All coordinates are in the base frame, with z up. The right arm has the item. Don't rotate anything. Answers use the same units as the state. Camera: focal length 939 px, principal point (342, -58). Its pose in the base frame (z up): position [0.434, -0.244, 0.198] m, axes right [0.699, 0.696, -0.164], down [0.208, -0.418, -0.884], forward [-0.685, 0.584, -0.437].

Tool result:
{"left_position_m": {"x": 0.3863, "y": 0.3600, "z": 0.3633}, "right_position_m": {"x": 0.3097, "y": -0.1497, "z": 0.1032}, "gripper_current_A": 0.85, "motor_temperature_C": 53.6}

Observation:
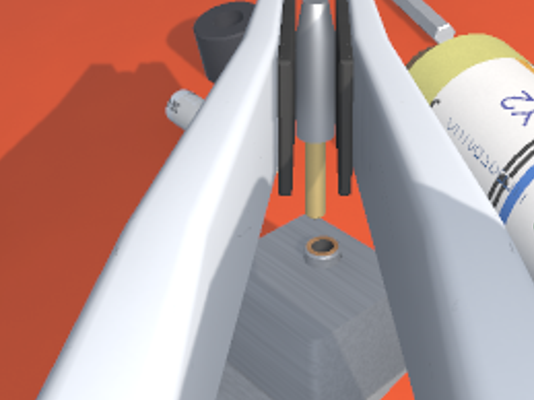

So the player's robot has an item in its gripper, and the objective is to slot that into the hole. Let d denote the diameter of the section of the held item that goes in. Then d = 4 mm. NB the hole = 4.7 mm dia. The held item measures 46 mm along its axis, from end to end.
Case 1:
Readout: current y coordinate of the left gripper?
0.3600 m
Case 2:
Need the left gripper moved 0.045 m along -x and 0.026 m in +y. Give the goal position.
{"x": 0.3413, "y": 0.3860, "z": 0.3633}
